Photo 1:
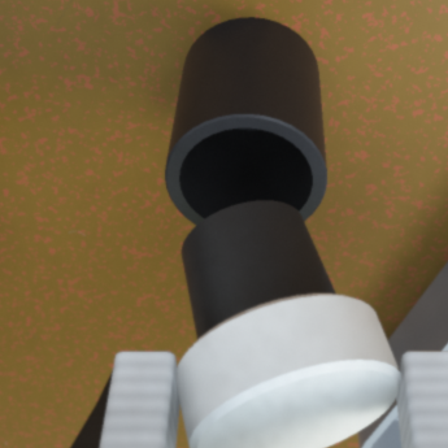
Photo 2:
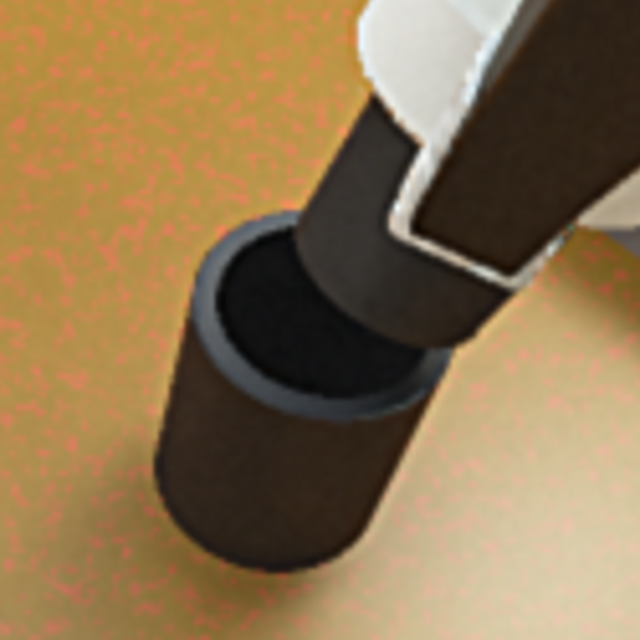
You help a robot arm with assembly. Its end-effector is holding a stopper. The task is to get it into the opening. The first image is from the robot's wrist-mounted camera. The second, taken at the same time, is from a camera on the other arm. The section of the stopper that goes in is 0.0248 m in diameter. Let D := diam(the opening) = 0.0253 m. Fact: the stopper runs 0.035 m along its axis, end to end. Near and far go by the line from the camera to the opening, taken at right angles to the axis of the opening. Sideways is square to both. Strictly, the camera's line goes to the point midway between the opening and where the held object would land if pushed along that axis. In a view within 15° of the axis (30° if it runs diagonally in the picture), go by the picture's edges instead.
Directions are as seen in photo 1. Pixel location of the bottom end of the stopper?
x=243, y=240
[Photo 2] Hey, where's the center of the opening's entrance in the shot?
x=324, y=308
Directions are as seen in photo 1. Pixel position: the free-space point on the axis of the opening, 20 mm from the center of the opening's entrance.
x=242, y=257
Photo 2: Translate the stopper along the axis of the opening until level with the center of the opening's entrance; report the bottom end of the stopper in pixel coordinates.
x=367, y=327
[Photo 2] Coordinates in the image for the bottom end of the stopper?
x=389, y=270
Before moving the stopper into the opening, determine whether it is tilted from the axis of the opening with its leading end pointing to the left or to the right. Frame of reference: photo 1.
left
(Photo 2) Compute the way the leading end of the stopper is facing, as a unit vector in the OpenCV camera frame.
[-0.34, 0.62, 0.71]
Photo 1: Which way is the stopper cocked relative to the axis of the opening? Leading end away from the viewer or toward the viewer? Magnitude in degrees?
toward, 12.1°
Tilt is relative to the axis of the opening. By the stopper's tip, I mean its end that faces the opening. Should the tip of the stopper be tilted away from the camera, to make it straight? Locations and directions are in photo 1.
Yes
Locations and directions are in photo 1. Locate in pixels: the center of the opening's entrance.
x=246, y=181
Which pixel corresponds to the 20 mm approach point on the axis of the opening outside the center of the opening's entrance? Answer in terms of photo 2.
x=365, y=191
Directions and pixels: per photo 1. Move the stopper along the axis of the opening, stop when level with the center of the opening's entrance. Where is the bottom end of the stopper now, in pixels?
x=245, y=203
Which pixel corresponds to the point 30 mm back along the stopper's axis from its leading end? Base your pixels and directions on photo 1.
x=291, y=392
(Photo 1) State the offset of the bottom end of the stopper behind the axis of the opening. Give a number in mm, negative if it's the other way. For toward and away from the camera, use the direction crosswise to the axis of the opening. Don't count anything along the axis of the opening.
5.3
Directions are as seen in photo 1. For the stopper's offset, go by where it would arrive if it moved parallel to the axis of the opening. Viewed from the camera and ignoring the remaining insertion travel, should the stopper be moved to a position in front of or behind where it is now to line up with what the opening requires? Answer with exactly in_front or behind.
in_front
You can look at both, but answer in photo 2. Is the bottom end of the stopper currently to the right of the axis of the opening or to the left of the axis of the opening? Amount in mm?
right, 5.3 mm
